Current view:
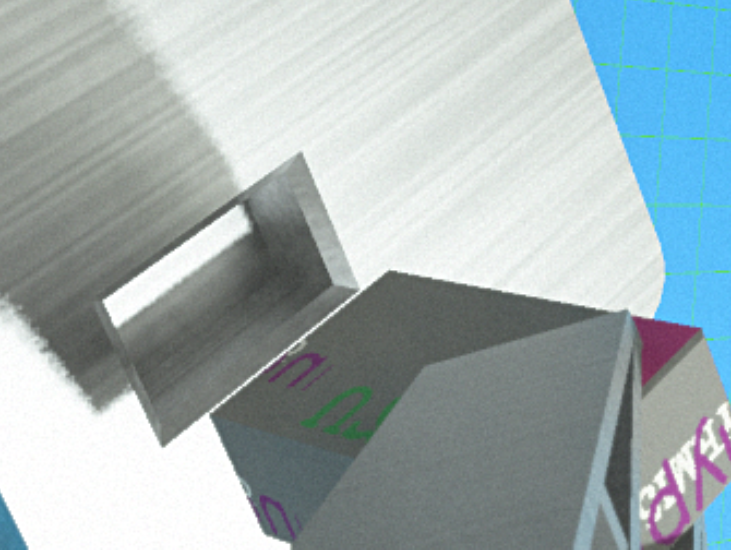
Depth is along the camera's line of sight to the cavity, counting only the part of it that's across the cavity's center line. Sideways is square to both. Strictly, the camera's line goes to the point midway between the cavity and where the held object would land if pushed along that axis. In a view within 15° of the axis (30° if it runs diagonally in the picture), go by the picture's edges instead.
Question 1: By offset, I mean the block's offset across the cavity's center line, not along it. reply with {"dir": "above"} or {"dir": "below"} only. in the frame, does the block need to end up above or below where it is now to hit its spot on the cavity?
{"dir": "above"}
